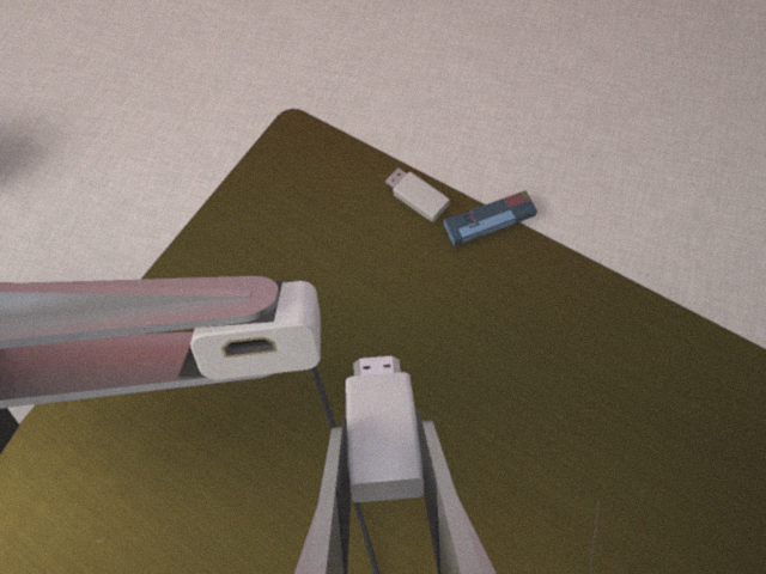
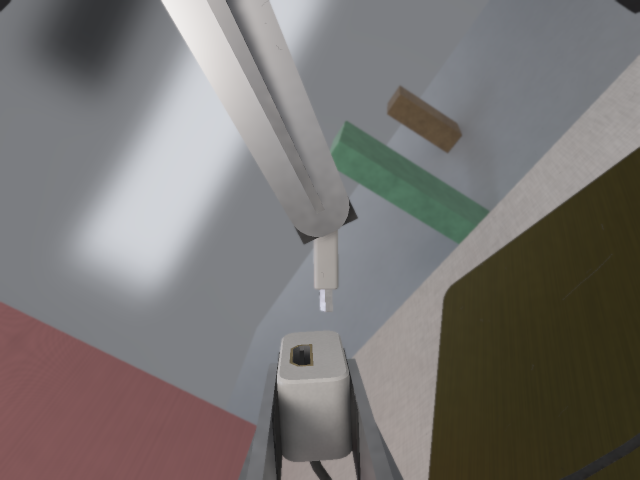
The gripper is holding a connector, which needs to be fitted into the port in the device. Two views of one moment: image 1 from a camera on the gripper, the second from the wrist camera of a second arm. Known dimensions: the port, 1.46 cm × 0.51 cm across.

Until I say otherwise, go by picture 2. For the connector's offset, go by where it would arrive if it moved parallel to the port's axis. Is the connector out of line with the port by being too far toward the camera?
No

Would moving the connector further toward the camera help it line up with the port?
Yes

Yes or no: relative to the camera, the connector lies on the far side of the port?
Yes

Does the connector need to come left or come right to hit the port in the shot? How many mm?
Left, 9.0 mm

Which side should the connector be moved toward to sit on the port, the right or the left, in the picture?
left

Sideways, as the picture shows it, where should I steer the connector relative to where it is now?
Further left

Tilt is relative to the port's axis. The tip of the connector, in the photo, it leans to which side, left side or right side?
left
